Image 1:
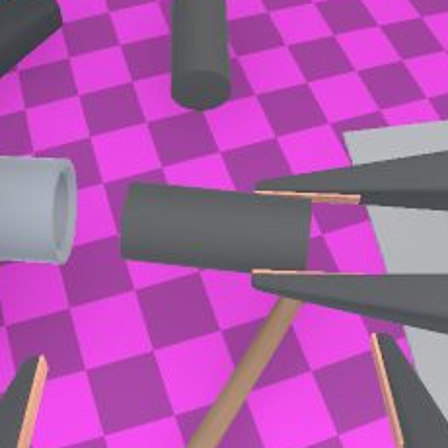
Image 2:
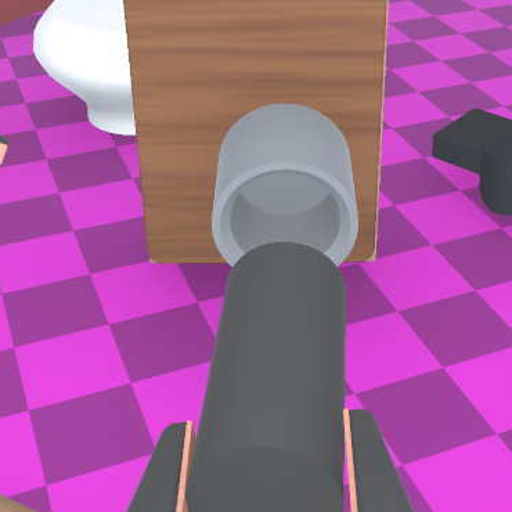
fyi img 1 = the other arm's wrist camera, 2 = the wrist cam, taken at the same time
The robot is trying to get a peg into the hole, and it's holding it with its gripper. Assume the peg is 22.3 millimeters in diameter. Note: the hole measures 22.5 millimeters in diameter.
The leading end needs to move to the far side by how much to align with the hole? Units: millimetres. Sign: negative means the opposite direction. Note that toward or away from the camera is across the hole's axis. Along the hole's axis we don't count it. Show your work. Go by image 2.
Image 2: leading end at (286, 291), hole at (285, 226)
Image 1: leading end at (129, 220), hole at (65, 211)
Let g be the gap along the axis, d the offset away from image 2's camera, and s the offset to the right in image 2
s ≈ 0.1 mm
In image 2 it looks 12.2 mm out along the axis: 0.54 g + 0.84 d = 12.2
In image 1 it looks 17.9 mm out along the axis: 0.97 g + 0.2 d + 0.12 s = 17.9
Solving: g = 17.8 mm, d = 3.1 mm
=> -3.1
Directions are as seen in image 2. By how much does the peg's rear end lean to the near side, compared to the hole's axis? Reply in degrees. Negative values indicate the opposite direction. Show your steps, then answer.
Leading end at (286, 291)
30 mm back along its center line: (274, 405)
If it were straight, that would be at (287, 406)
The difference has a component of 1.0 px to the near side
At about 4.71 px/mm, that's 1.0 / 4.71 = 0.2 mm
Its rear end leans asin(0.2 / 30) = 0° that way
=> 0
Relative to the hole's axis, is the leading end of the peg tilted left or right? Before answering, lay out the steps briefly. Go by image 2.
Leading end at (286, 291)
30 mm back along its center line: (274, 405)
If it were straight, that would be at (287, 406)
The difference has a component of 12.8 px left
At about 6.33 px/mm, that's 12.8 / 6.33 = 2.0 mm
Its rear end leans asin(2.0 / 30) = 4° that way, so its leading end points right
=> right
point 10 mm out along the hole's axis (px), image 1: (100, 213)
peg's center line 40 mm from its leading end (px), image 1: (272, 235)
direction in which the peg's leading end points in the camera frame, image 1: [-0.99, -0.10, 0.05]
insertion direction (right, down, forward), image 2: [-0.02, -0.50, 0.87]
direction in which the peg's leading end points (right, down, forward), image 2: [0.04, -0.49, 0.87]
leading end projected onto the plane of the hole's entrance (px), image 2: (285, 238)
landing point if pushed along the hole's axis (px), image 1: (67, 216)
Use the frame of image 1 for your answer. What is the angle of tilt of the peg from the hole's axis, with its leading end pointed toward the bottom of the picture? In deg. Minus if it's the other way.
-3
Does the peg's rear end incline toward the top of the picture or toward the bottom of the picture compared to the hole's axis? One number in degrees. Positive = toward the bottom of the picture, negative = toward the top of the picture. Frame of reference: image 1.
3
